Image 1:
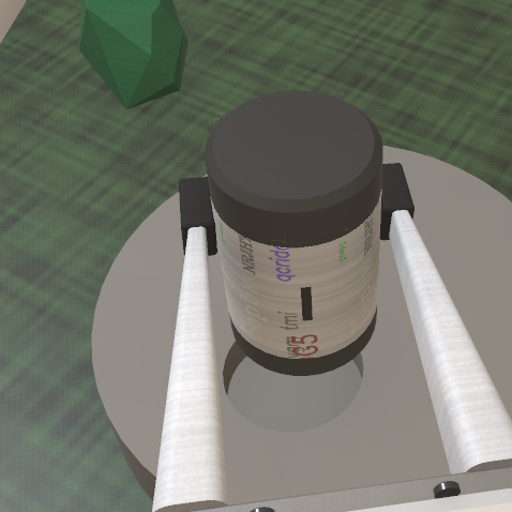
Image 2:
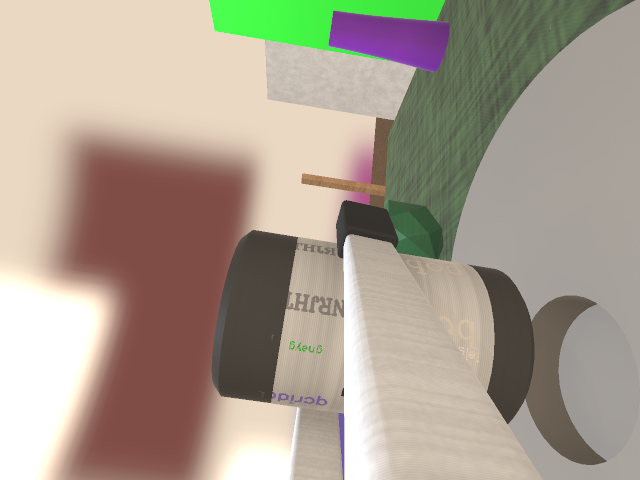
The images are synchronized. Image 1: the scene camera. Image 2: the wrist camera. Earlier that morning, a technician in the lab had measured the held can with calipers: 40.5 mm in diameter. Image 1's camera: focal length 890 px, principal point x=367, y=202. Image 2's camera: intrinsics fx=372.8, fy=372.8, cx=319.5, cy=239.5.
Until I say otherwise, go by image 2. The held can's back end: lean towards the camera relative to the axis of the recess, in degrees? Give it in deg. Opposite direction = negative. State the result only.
1

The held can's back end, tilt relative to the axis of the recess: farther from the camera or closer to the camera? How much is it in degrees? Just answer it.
closer, 1°

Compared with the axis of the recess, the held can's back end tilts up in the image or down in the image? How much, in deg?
up, 1°

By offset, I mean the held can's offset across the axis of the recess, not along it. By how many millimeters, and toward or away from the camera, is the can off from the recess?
2.3 mm toward the camera.

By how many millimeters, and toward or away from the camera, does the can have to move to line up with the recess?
2.3 mm away from the camera.
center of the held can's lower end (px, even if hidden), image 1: x=304, y=318
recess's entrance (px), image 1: x=293, y=368
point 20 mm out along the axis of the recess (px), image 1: x=289, y=329
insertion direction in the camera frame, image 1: [0.00, 0.69, 0.72]
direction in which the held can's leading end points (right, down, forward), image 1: [-0.02, 0.69, 0.72]
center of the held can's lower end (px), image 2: x=489, y=346
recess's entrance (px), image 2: x=568, y=373
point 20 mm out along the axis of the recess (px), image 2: x=495, y=363
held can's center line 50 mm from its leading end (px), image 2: x=298, y=318
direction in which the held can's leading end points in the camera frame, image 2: [0.99, 0.16, 0.05]
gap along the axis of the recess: 23.0 mm
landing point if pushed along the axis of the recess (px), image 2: x=574, y=358
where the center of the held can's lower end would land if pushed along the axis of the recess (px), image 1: x=308, y=364
